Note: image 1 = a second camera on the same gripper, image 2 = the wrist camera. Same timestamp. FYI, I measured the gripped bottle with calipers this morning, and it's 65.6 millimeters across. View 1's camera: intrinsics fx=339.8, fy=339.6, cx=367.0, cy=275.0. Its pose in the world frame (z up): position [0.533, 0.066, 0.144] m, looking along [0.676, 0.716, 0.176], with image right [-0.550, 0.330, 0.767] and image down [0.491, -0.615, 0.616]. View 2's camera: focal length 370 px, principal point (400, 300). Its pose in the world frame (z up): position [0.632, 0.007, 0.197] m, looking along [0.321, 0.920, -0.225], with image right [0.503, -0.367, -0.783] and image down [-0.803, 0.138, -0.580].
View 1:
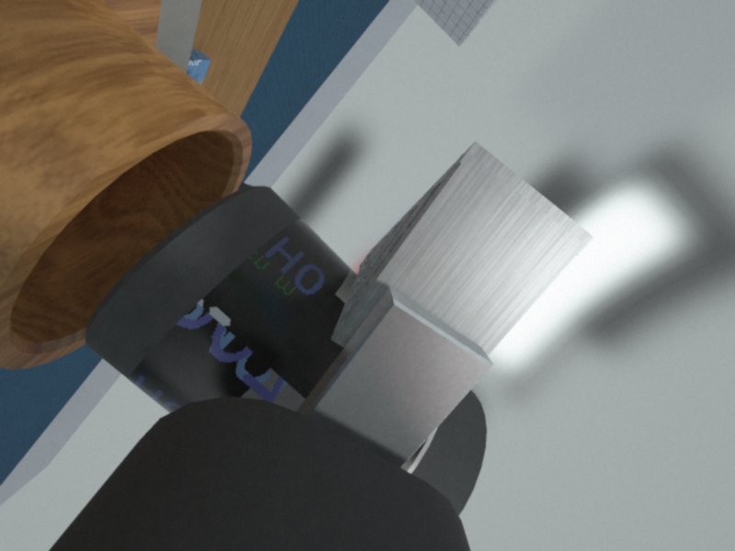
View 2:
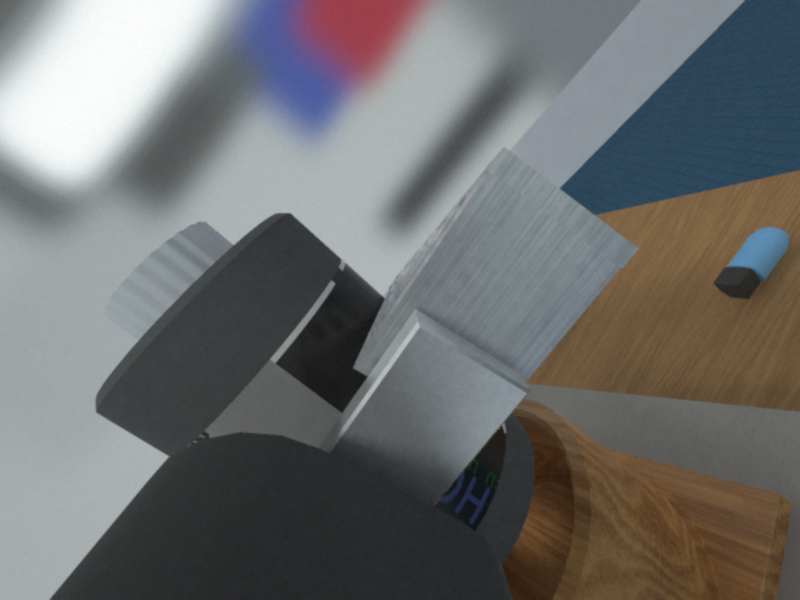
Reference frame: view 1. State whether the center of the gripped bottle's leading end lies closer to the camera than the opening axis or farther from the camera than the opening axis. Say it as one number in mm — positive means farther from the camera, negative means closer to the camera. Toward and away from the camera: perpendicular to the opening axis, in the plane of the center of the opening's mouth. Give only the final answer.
2.9
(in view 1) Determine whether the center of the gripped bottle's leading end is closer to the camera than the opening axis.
no
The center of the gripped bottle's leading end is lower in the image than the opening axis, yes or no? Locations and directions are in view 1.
no
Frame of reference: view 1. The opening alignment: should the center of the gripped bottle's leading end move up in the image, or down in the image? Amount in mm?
1.5 mm down
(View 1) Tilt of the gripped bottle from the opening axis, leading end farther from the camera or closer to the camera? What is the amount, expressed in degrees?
1 deg closer
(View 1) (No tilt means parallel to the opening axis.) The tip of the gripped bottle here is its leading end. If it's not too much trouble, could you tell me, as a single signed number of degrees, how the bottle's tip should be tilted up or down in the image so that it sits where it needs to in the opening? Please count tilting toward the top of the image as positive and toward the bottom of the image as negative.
-7°
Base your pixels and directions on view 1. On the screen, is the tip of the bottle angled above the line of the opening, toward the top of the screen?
Yes
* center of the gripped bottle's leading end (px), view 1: (188, 259)
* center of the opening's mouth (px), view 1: (154, 241)
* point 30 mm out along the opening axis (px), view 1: (241, 303)
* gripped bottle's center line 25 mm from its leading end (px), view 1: (250, 315)
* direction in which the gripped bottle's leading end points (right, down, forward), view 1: [-0.69, -0.70, -0.16]
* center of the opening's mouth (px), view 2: (476, 511)
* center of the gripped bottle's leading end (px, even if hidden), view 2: (453, 490)
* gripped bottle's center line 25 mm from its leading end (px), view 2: (401, 451)
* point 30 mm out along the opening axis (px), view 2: (406, 468)
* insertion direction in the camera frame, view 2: [0.78, 0.58, 0.22]
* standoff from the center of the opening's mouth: 9.4 mm
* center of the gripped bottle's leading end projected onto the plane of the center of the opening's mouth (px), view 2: (473, 503)
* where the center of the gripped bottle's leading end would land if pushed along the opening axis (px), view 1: (161, 239)
